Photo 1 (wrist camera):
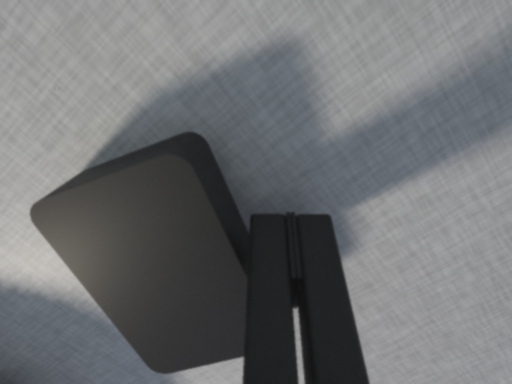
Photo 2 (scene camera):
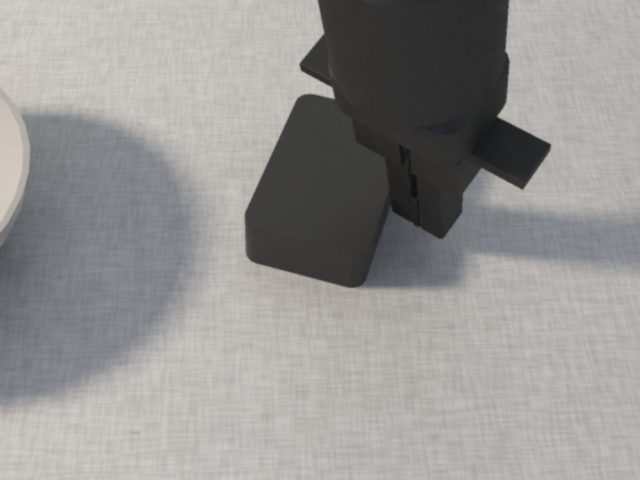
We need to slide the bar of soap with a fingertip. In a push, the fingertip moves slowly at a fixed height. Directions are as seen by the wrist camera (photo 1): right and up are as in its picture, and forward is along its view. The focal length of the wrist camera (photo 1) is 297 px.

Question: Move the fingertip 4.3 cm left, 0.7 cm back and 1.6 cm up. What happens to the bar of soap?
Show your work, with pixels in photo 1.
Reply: The push goes from [289, 228] to [171, 186].
In photo 1, it goes mostly left.
The center of mass is at [176, 262].
The push's line passes above the center of mass.
Pushing left, above the center of mass, turns it counterclockwise.
Answer: It slides, and turns counterclockwise by about 30° (seen from above).

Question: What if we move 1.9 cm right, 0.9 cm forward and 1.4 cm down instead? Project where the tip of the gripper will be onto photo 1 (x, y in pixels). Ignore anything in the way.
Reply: [332, 259]
